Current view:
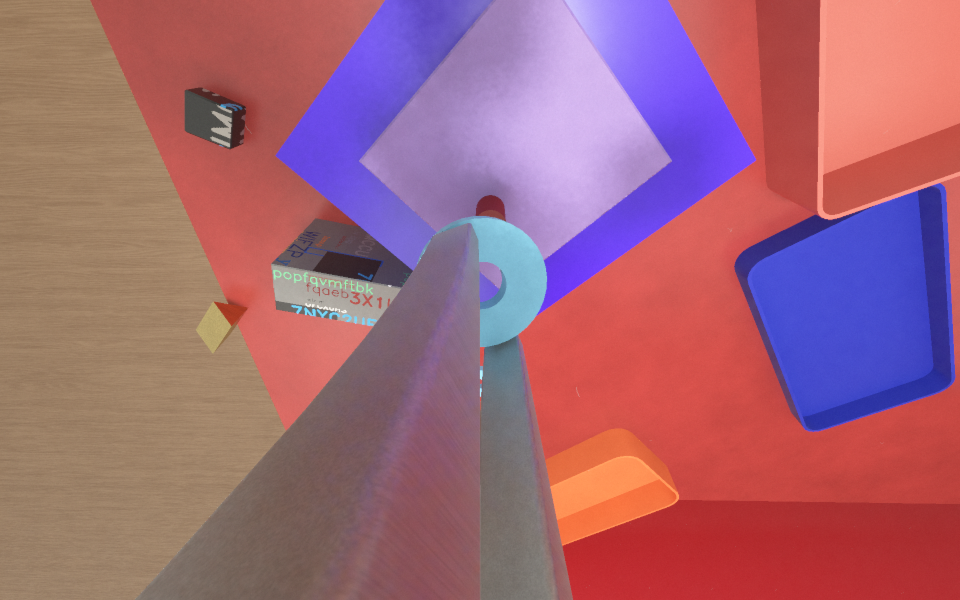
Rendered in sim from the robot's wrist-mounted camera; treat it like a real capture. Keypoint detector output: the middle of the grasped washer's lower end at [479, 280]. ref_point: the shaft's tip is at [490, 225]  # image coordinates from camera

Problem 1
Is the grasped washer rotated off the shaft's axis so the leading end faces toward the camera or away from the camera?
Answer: Away
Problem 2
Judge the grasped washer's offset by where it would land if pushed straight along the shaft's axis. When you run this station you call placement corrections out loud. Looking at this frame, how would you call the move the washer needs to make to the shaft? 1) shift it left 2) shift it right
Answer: 2
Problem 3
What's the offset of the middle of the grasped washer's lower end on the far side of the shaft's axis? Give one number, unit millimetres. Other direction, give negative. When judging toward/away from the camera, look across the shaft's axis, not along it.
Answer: -1.9
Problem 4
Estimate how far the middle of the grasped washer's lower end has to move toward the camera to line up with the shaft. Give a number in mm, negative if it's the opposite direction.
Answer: -1.9
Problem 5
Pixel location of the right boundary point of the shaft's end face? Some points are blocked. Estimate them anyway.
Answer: [506, 225]
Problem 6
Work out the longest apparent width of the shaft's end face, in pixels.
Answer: 31 px
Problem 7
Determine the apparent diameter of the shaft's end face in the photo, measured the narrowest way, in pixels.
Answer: 29 px
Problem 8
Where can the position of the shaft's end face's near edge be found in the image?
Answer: [490, 210]
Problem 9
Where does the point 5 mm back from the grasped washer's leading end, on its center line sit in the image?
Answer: [481, 285]
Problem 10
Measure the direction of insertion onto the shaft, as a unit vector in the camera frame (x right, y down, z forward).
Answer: [0.02, -0.56, 0.83]
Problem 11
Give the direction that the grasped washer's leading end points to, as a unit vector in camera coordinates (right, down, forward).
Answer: [-0.14, -0.30, 0.94]
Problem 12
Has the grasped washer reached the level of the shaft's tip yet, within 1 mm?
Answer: No
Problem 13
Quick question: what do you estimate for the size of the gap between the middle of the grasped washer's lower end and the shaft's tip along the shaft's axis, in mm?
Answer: 41.6 mm
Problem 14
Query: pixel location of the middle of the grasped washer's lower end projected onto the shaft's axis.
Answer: [490, 286]
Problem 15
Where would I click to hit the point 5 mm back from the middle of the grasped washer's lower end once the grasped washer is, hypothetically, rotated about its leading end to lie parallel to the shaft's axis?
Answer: [478, 290]
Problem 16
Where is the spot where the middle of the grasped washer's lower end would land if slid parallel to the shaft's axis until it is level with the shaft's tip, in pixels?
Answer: [481, 219]
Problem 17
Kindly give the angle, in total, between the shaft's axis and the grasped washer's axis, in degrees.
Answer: 19 degrees
